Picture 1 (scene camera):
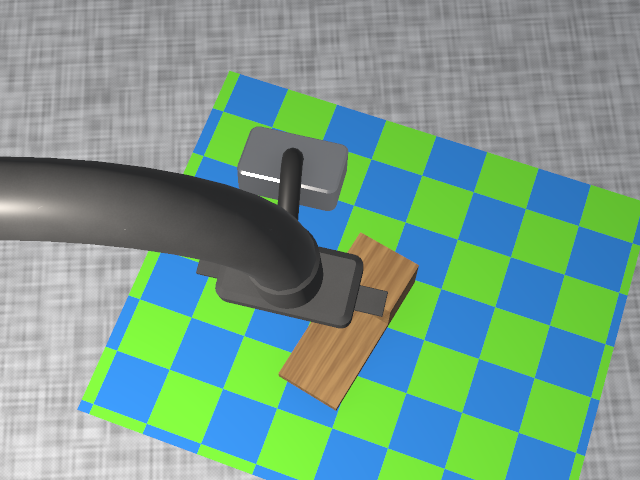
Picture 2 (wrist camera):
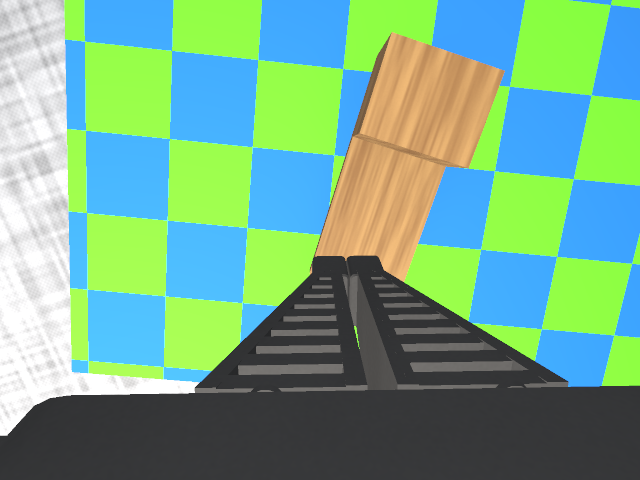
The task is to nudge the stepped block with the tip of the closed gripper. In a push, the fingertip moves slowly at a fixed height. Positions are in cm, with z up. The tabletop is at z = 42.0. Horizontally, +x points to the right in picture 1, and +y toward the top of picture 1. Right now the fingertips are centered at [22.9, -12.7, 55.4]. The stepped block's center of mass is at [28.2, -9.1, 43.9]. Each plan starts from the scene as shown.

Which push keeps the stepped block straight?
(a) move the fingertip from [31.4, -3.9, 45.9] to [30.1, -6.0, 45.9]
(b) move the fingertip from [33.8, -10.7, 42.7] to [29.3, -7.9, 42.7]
(a)

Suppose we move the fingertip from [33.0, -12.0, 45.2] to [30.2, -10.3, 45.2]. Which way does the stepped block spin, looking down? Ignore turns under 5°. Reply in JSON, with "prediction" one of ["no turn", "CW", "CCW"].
{"prediction": "no turn"}

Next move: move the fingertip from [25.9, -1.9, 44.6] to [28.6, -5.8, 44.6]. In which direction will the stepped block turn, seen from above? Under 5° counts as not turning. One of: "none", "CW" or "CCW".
CW
